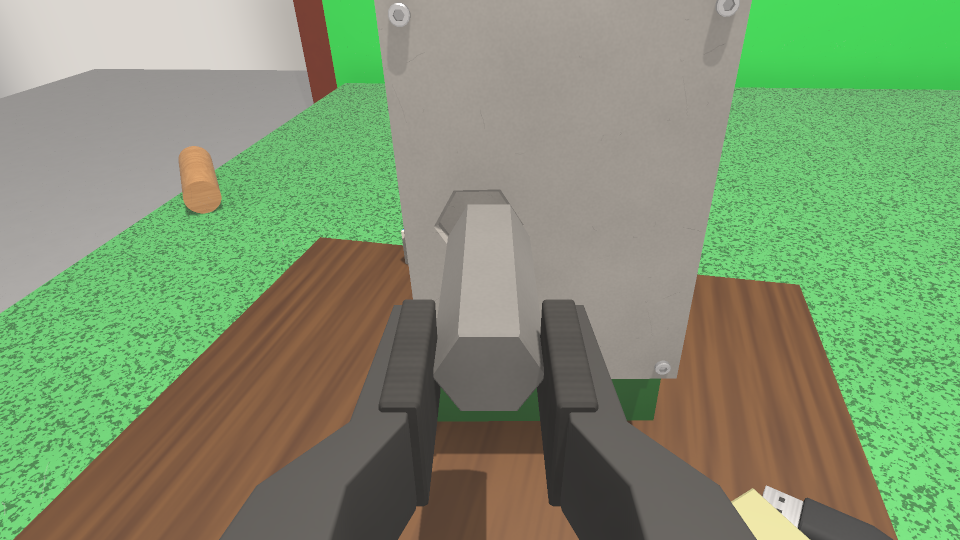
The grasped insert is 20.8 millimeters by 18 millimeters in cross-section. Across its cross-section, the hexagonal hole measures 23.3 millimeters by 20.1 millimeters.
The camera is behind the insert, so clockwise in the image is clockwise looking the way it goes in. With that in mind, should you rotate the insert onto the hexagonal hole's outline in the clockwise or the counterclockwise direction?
Rotate it in the counterclockwise direction.
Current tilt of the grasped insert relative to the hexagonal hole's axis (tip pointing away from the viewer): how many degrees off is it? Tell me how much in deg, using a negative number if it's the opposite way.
1
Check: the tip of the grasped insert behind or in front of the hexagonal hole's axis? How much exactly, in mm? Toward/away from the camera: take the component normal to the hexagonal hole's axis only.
5.5 mm in front
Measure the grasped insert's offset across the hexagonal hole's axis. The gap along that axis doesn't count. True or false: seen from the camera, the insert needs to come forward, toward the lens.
False
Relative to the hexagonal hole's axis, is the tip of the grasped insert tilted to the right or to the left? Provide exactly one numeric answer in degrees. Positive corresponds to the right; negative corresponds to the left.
-1
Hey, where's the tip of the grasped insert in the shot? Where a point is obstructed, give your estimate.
[488, 236]
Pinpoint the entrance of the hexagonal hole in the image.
[478, 225]
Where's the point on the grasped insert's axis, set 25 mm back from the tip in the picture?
[488, 290]
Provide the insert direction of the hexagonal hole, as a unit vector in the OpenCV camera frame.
[0.02, -0.54, 0.84]
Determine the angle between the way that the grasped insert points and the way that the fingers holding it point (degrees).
0
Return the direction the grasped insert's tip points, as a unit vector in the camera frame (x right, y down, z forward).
[0.00, -0.52, 0.85]
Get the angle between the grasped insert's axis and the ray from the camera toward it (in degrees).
28
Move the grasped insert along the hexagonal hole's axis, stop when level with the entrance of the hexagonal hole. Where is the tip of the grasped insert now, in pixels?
[490, 209]
